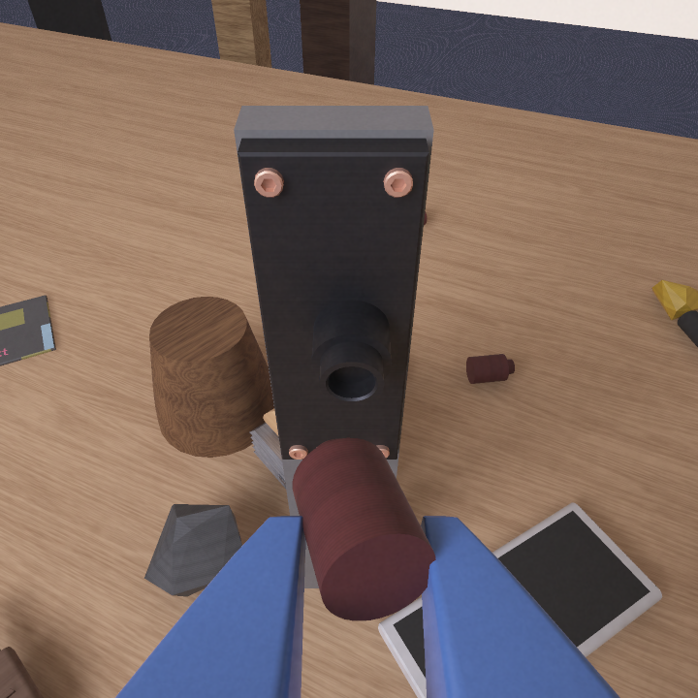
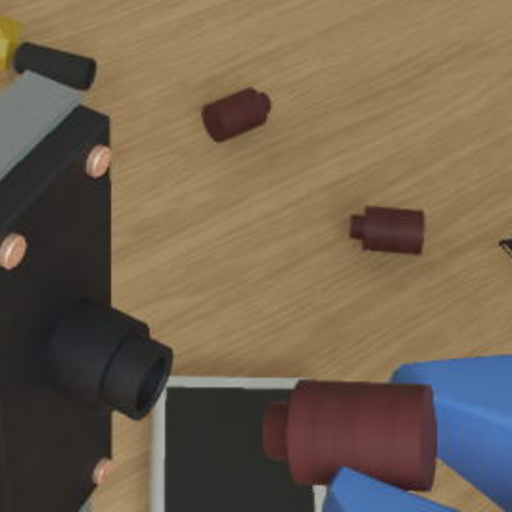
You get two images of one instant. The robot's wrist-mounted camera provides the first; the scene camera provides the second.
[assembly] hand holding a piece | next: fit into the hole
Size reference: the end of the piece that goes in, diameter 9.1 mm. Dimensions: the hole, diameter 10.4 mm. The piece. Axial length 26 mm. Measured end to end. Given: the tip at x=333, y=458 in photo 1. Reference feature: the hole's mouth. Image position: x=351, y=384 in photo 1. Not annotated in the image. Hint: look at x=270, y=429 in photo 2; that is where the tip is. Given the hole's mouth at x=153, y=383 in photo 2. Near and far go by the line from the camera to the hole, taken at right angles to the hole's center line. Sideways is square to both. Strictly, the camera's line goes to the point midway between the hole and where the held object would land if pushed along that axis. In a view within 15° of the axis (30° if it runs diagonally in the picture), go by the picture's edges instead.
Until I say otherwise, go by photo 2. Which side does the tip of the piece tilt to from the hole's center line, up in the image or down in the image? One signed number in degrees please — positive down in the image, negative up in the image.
22

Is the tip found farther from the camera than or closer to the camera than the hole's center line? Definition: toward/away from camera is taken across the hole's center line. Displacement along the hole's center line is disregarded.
closer

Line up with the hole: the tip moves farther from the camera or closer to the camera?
farther

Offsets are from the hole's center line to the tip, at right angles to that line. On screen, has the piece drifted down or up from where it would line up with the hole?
Up

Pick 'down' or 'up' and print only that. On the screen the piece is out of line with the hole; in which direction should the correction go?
down
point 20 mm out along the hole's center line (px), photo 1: x=352, y=462
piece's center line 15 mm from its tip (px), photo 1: x=356, y=519
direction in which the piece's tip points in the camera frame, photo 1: [-0.27, -0.46, 0.85]
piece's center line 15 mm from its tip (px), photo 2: x=358, y=434
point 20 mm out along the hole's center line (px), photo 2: x=251, y=432
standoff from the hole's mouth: 24.8 mm
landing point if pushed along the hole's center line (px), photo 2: x=143, y=367
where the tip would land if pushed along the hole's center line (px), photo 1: x=335, y=358

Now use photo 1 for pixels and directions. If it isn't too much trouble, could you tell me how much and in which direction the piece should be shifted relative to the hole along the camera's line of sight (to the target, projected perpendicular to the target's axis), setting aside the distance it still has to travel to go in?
8.1 mm away from the camera
